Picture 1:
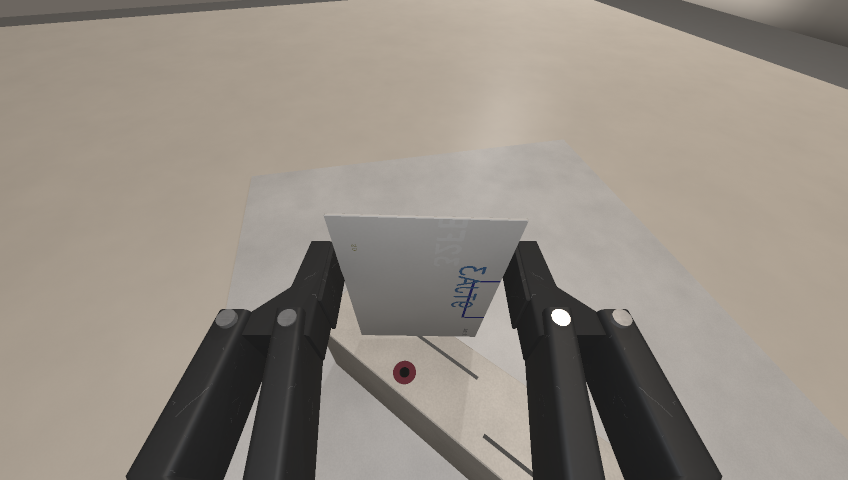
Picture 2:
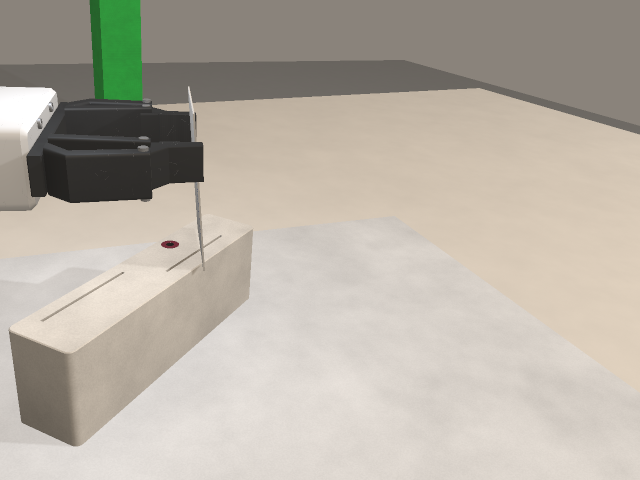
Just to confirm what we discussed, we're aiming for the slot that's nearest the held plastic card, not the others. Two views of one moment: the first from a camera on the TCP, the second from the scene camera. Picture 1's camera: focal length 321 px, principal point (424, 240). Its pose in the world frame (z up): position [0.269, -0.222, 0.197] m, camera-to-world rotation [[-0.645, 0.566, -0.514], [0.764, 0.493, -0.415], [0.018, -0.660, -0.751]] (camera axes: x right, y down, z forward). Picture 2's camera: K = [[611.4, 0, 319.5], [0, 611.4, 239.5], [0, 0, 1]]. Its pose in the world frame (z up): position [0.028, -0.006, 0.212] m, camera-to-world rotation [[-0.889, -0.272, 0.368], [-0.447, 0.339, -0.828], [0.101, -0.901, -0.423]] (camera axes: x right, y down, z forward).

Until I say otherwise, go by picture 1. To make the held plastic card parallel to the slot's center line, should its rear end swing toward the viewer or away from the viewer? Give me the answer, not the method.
away

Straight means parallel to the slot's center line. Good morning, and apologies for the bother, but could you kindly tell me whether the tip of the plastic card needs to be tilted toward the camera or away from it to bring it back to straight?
Toward

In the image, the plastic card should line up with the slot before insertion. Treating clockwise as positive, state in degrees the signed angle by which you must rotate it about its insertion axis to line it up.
+37°

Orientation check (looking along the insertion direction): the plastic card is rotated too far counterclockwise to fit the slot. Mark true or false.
True

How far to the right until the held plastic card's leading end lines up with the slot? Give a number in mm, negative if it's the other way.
4

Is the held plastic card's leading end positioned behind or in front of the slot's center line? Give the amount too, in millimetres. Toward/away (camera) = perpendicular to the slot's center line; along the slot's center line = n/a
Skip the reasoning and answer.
behind, 3 mm

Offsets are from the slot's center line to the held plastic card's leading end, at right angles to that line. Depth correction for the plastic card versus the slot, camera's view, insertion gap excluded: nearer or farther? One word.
nearer

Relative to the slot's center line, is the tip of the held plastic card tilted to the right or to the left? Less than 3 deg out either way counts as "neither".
neither
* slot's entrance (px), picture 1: (427, 342)
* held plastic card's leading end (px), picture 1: (418, 335)
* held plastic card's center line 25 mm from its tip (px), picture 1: (420, 313)
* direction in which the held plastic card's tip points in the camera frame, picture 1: [-0.04, 0.60, 0.80]
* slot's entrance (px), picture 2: (195, 252)
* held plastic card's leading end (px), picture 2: (200, 247)
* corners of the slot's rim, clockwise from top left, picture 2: (165, 270), (219, 235), (221, 236), (168, 271)
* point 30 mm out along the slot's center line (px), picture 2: (196, 203)
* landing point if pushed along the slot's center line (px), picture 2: (200, 248)
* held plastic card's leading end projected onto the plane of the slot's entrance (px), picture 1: (418, 335)
